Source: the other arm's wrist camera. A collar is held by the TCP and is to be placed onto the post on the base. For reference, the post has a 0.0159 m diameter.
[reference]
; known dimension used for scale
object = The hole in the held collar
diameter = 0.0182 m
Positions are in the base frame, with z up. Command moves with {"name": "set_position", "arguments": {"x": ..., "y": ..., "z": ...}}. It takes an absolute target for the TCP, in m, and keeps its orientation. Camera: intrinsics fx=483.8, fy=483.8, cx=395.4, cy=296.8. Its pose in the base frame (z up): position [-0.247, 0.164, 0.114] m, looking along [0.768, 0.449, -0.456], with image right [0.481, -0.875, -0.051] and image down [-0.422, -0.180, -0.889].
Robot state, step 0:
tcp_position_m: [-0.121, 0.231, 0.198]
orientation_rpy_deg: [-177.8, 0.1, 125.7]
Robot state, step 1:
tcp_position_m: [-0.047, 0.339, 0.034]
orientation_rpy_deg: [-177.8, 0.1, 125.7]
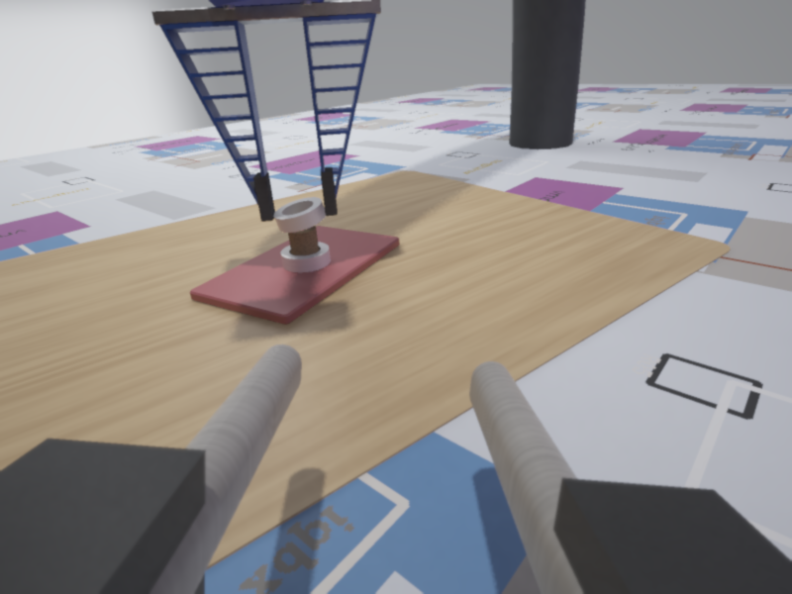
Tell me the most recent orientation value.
[-177.8, 0.1, 125.7]
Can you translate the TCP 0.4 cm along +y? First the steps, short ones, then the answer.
Now at [-0.047, 0.339, 0.034]
Move by [0.000, 0.004, 0.000]
x: -0.047 + 0.000 = -0.047
y: 0.339 + 0.004 = 0.343
z: 0.034 + 0.000 = 0.034
=> {"name": "set_position", "arguments": {"x": -0.047, "y": 0.343, "z": 0.034}}
